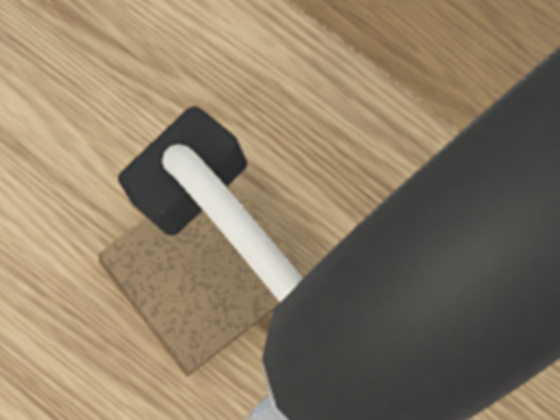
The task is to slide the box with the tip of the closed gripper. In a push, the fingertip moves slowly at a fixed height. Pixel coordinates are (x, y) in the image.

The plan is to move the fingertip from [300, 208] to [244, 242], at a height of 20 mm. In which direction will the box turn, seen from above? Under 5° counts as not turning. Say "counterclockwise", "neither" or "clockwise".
neither
